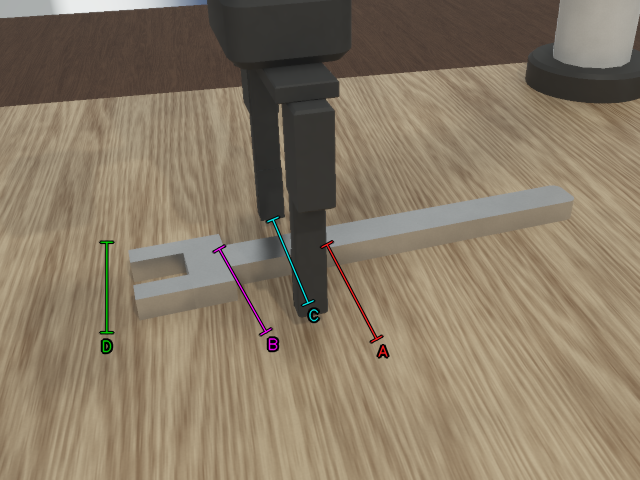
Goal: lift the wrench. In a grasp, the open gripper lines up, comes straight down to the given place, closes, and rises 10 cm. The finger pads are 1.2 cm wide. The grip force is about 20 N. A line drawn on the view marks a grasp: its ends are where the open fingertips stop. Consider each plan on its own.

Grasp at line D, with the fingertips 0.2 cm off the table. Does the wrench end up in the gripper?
No.

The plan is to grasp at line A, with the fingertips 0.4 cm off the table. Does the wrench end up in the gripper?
No
